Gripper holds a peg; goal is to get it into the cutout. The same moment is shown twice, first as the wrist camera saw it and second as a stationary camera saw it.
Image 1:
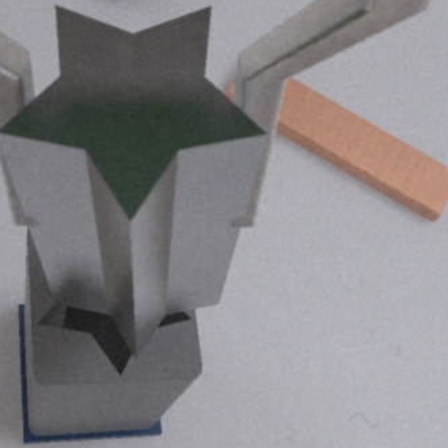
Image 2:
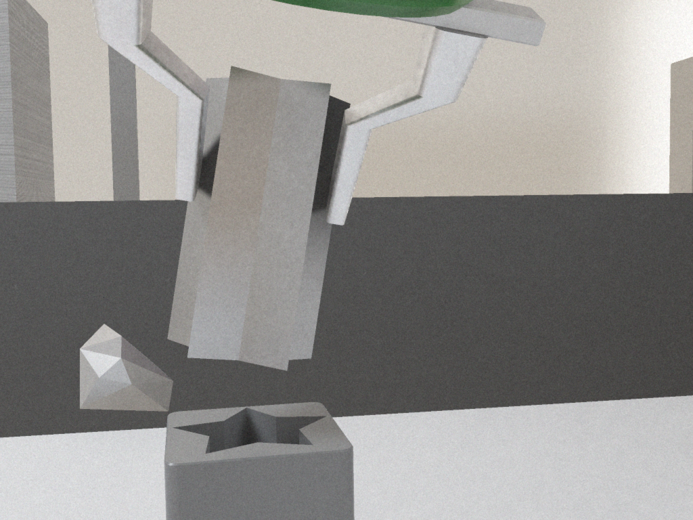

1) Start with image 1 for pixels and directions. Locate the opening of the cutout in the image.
[114, 297]

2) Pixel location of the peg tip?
[137, 279]

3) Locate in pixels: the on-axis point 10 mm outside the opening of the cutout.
[119, 283]

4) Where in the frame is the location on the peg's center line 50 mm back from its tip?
[134, 171]

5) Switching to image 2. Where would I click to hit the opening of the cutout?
[253, 428]

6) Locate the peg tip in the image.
[239, 352]

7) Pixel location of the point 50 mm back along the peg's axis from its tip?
[267, 166]

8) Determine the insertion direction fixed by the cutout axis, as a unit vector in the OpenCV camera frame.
[0.02, 1.00, 0.07]

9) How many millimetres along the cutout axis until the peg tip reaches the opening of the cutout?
19.9 mm

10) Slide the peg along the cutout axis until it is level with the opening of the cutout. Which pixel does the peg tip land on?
[241, 426]

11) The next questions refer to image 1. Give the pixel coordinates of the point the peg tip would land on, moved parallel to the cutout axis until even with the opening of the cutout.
[125, 308]

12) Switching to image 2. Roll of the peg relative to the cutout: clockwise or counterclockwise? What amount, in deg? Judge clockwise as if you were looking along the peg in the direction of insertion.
Clockwise, 5.7°

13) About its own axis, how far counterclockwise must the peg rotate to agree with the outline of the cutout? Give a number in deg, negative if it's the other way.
5.7

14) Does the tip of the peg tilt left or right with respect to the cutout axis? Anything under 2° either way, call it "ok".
Left

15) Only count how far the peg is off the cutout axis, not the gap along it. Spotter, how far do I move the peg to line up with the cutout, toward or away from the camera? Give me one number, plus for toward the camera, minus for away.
+2.8 mm

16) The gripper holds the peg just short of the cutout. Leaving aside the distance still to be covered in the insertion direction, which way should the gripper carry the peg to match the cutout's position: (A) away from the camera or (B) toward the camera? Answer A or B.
B
